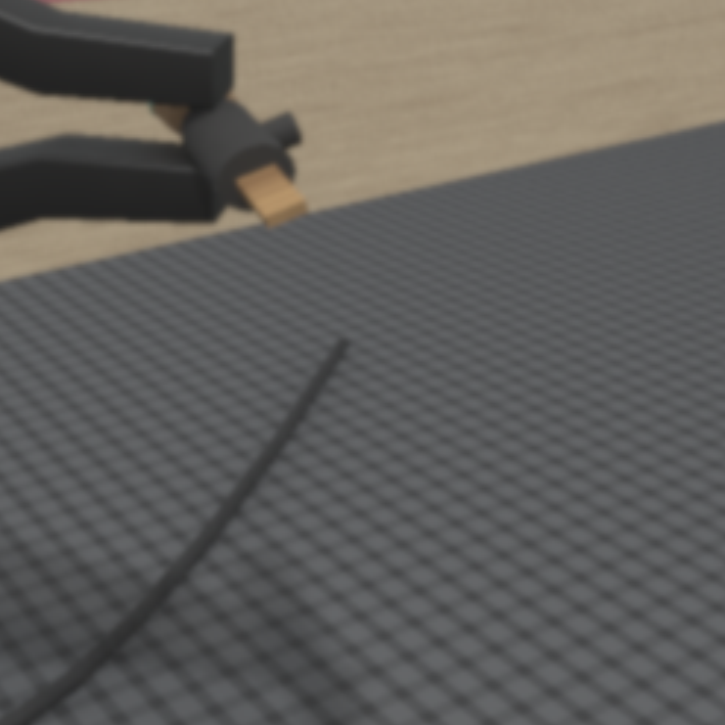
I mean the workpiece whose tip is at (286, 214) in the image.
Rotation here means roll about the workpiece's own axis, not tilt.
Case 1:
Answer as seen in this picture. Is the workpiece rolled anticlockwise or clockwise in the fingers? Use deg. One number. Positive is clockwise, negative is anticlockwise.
-18
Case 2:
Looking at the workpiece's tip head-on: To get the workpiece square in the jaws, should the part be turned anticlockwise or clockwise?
Clockwise
